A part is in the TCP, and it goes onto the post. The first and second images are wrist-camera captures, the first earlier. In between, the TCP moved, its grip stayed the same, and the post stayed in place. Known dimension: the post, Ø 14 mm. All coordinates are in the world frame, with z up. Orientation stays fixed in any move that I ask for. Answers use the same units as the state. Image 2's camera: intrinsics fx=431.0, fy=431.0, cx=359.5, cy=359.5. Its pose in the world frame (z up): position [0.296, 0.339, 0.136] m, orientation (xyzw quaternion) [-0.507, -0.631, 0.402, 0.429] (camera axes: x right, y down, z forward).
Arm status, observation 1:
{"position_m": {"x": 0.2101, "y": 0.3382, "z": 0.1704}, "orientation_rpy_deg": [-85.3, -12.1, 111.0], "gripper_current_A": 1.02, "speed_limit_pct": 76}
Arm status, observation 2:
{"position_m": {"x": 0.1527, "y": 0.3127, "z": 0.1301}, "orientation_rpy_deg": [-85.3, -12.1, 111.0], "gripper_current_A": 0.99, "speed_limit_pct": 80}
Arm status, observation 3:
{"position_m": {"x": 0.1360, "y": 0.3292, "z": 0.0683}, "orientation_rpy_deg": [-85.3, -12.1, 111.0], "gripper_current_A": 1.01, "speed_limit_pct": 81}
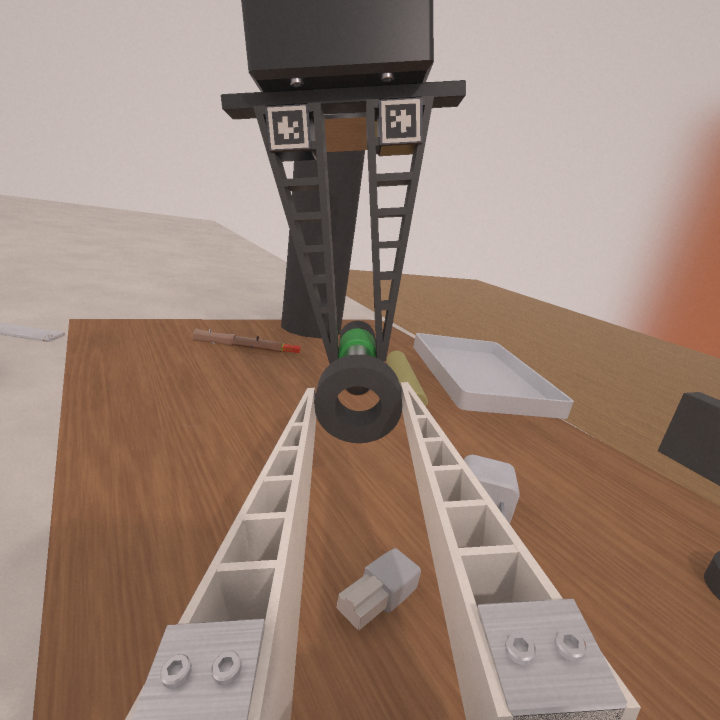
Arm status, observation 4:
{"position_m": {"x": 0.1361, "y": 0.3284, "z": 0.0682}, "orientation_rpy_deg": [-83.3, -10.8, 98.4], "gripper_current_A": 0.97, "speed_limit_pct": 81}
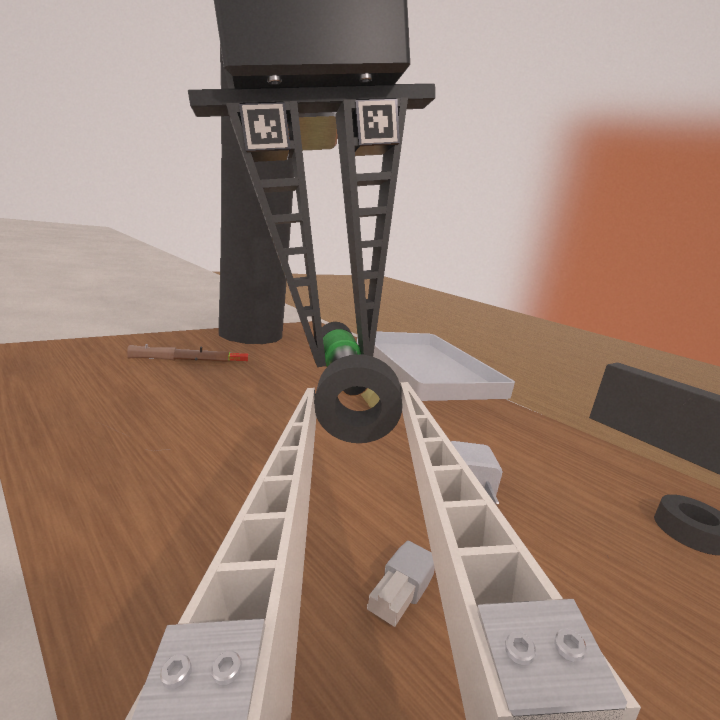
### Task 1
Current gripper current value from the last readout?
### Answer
0.97 A
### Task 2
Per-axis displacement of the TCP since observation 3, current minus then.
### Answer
{"x": 0.0001, "y": -0.0008, "z": -0.0001}
